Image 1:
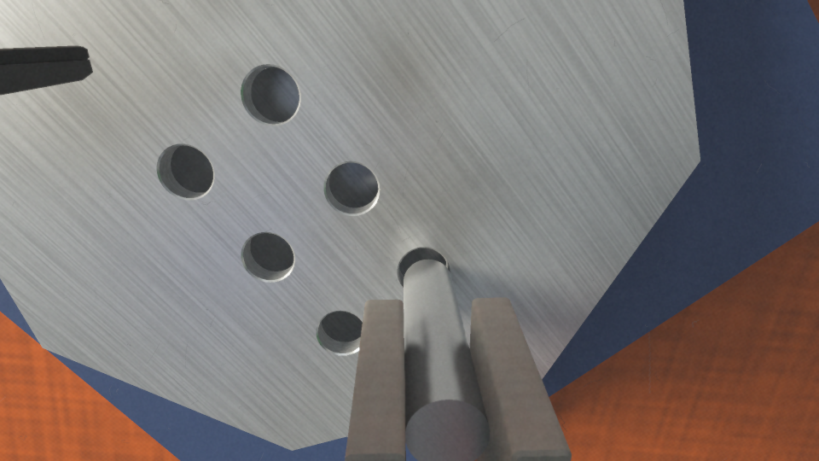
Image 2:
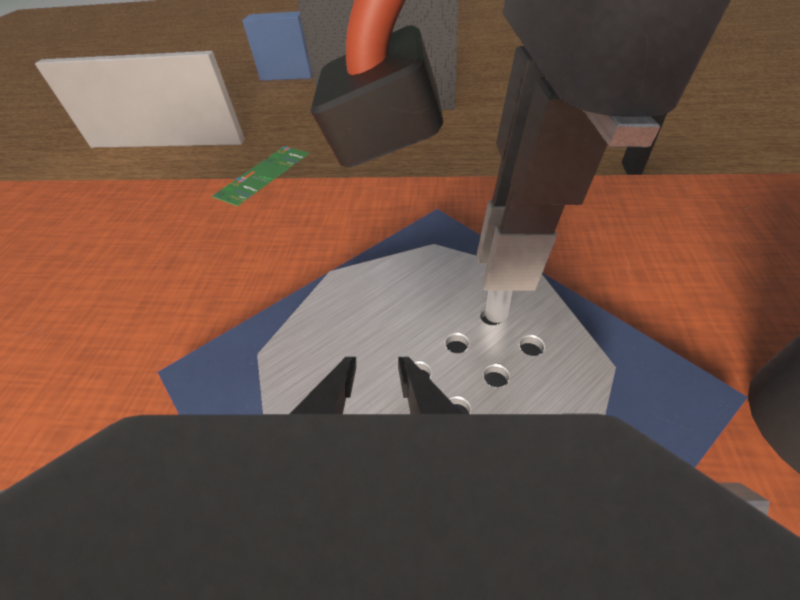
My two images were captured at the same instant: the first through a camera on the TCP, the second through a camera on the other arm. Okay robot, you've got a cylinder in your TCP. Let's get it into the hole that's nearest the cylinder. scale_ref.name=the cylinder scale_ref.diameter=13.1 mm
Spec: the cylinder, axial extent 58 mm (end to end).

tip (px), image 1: (427, 281)
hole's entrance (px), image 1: (423, 271)
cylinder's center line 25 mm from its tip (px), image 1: (433, 328)
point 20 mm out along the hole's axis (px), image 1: (427, 305)
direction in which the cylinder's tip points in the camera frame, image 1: [-0.02, -0.30, 0.95]
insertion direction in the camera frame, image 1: [-0.02, -0.30, 0.95]
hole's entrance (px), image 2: (491, 316)
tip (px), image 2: (496, 314)
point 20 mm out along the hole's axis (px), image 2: (495, 293)
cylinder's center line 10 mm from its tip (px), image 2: (498, 303)
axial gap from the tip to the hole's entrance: 0.3 mm
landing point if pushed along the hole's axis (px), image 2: (496, 314)
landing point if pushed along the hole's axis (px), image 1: (427, 281)
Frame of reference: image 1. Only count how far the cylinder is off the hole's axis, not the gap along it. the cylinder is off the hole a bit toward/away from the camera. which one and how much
away, 2.9 mm
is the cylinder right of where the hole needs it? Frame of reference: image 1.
yes
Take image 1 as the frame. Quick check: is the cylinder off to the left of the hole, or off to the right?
It's off to the right.
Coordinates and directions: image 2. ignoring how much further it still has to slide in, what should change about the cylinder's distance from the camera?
make it closer
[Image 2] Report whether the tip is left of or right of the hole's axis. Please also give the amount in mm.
2.4 mm right
